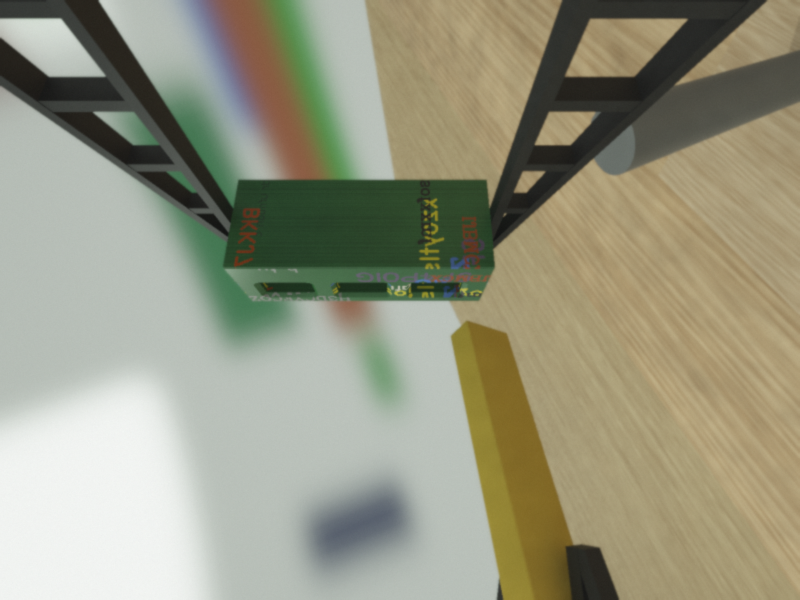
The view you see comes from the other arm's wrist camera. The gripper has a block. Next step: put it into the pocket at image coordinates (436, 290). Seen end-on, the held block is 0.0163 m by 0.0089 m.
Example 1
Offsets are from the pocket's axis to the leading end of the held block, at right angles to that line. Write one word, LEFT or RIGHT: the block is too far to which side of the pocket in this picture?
RIGHT

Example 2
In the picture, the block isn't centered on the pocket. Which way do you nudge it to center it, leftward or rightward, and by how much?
Leftward, 13 mm

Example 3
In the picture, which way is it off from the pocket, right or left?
right

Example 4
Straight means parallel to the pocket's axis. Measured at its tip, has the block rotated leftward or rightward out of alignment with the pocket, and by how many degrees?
Leftward, 7°

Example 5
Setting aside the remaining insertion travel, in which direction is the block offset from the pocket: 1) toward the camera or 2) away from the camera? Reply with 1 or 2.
1

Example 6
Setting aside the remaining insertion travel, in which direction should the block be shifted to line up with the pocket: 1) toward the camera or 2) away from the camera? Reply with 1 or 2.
2

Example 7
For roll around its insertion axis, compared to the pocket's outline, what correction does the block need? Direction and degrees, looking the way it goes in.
Counterclockwise 31°

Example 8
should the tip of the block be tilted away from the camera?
no
